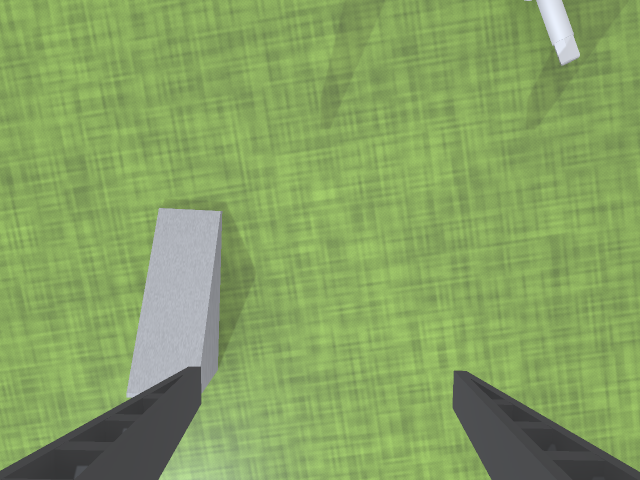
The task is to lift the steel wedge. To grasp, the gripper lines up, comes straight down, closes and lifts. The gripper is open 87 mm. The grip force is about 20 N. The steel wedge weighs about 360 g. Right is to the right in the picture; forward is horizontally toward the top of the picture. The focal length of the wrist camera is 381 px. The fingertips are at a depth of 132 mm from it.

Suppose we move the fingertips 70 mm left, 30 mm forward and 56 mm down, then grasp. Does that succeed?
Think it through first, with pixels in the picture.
Open fingertips: (97, 271) and (273, 273)
Their height above the table: 9 mm
Way in: clear.
The fingers overlap it by 8 mm from their tips.
Width at the pads: 31 mm
Once gripped, the pads press on it head-on.
Weight: about 360 g
Center of mass: (181, 318), 22 mm horizontally from the middle of where it's gripped
The pads can hold that.
Answer: Yes.
